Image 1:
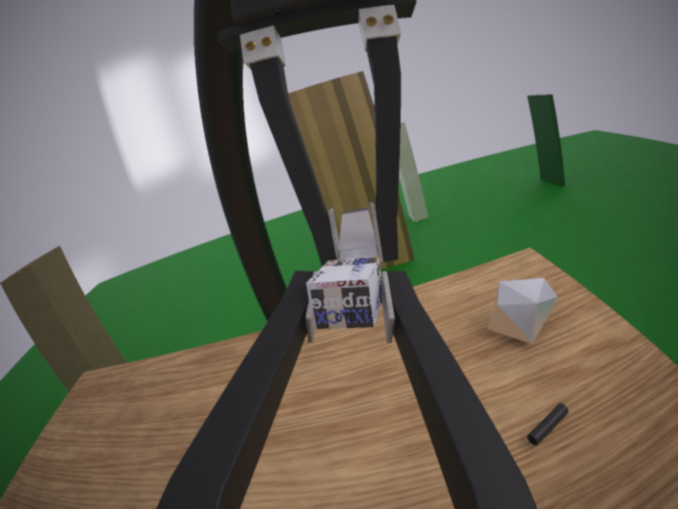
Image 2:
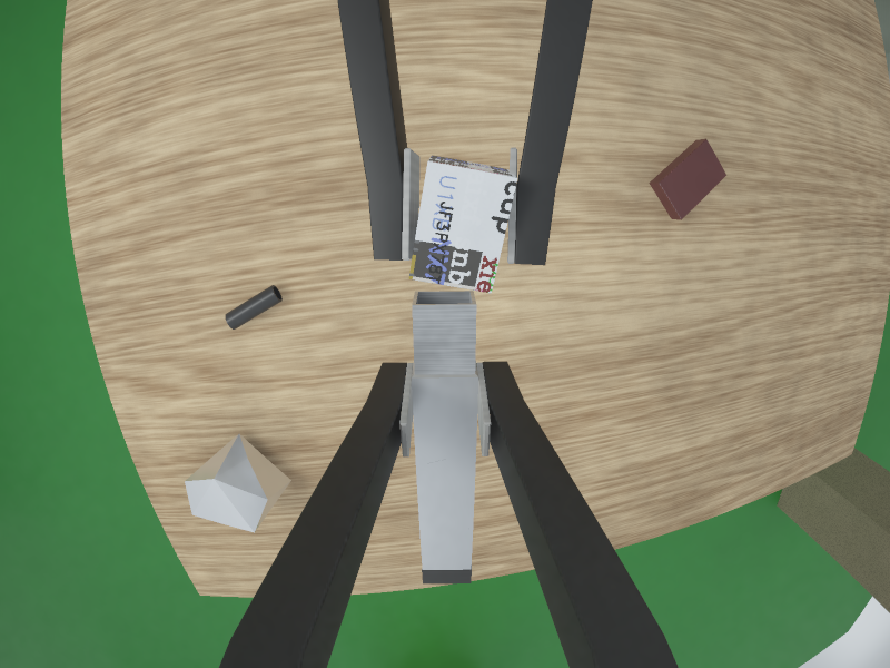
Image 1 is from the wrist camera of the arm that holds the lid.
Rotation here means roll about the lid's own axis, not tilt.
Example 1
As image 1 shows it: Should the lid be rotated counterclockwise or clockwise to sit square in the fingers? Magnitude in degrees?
8° clockwise
